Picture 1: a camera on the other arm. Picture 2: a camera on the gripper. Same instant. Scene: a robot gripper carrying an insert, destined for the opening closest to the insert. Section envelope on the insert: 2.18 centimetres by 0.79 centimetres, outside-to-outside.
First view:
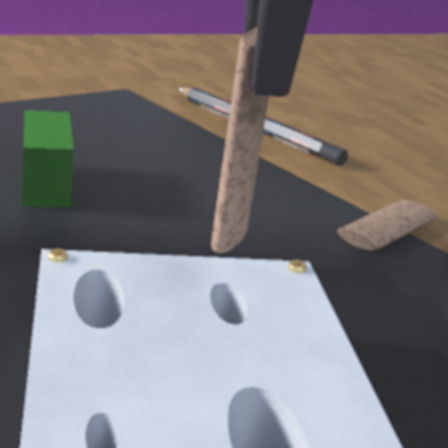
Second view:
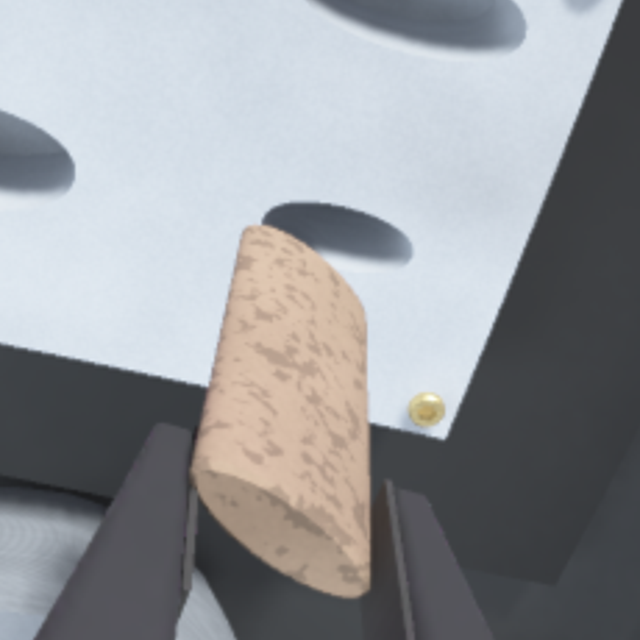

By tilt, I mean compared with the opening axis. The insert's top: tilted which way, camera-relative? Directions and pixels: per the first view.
Toward the camera.
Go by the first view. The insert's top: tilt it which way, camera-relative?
Away from the camera.
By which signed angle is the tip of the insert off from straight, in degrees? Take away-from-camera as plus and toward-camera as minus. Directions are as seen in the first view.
+4°
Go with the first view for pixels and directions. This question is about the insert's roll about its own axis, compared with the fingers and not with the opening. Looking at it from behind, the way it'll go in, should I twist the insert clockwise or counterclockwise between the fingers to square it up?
counterclockwise
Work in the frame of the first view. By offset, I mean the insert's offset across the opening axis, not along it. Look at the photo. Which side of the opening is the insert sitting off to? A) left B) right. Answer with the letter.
A
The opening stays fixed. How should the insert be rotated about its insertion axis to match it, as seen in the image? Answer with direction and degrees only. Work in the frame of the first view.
counterclockwise 27 degrees
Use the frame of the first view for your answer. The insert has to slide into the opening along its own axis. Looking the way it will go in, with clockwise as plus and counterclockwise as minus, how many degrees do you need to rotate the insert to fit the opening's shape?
-27°
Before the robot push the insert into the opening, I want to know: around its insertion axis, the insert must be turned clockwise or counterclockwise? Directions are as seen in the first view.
Counterclockwise
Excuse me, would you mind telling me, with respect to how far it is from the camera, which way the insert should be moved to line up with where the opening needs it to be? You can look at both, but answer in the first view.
Farther from the camera
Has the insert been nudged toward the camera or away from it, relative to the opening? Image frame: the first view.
Toward it
